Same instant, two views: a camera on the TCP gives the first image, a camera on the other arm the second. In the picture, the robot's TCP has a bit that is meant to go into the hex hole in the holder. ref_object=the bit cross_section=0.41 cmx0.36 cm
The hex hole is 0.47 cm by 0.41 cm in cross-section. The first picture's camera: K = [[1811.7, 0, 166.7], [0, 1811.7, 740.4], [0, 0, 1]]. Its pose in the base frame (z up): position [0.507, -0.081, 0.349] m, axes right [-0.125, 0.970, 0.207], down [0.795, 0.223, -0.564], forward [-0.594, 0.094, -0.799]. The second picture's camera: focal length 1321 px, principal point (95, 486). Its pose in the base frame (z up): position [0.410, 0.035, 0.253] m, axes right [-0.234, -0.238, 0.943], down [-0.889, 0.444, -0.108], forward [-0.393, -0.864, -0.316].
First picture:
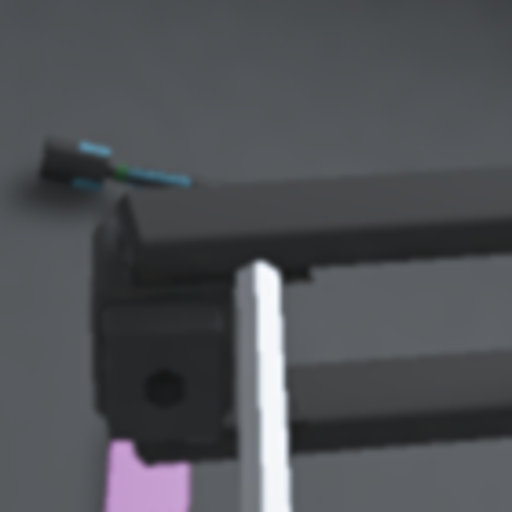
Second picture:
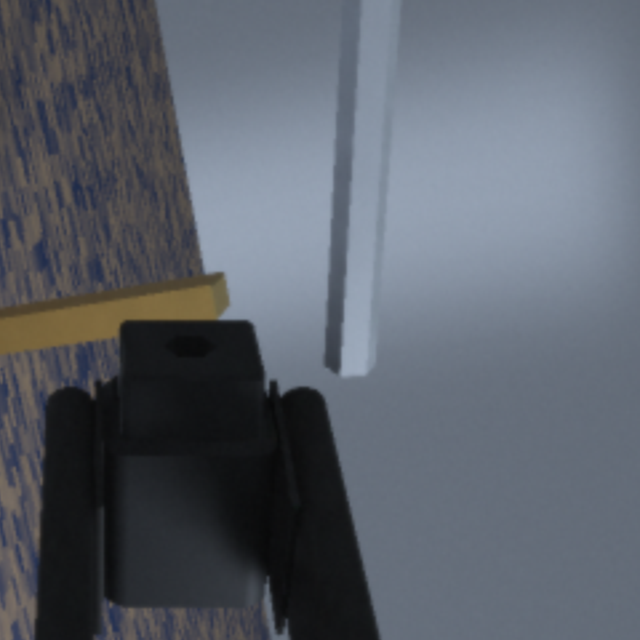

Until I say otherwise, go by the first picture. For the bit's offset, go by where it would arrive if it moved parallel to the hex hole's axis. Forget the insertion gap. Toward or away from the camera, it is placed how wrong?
Too much toward the camera
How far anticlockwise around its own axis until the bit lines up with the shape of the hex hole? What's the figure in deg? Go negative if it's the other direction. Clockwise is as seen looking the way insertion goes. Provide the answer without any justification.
0.0
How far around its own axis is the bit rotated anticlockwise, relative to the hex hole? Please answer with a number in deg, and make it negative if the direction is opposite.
0.0
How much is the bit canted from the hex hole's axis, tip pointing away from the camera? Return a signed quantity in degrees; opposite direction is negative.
-2.2
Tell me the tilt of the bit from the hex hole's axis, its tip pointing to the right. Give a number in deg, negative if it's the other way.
+2.6
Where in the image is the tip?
(257, 281)
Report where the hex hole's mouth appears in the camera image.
(164, 389)
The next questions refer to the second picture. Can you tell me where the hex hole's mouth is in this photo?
(190, 346)
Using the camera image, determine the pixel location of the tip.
(349, 368)
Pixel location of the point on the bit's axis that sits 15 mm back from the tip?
(360, 188)
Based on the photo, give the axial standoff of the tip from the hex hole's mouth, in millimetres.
2
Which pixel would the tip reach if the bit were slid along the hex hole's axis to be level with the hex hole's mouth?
(346, 393)
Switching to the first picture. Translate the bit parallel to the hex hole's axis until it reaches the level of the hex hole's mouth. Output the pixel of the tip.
(255, 270)
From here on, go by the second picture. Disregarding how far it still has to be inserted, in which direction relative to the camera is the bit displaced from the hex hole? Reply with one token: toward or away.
toward
